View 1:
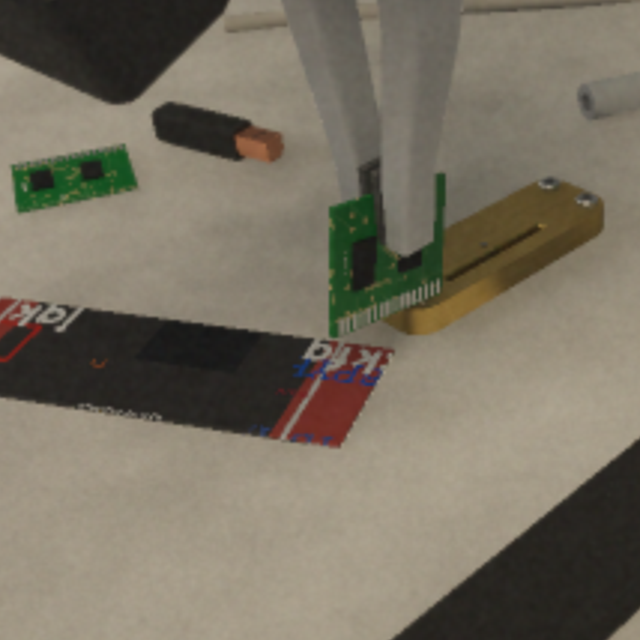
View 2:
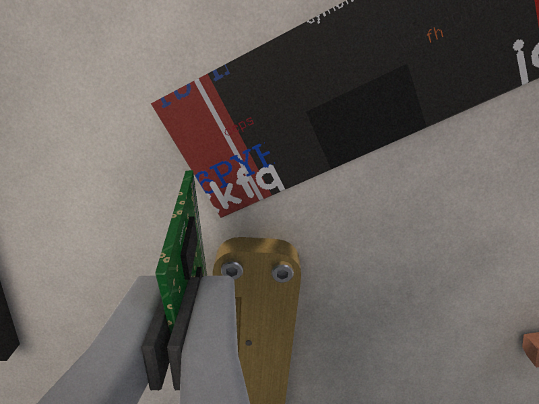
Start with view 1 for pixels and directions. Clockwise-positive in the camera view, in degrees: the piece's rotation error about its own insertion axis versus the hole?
-4°
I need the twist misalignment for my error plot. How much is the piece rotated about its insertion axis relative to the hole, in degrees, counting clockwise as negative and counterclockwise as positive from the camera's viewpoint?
4°
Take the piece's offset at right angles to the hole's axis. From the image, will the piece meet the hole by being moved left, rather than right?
No
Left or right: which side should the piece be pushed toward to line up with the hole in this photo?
right
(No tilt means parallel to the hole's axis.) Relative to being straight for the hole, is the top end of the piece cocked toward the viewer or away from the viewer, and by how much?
Away from the viewer, 8°
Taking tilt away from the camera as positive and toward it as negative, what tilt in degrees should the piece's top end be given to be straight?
-8°
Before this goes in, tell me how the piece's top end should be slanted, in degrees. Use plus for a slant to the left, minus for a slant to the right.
+6°
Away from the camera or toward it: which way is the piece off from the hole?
toward
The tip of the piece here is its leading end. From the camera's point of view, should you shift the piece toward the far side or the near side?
The far side
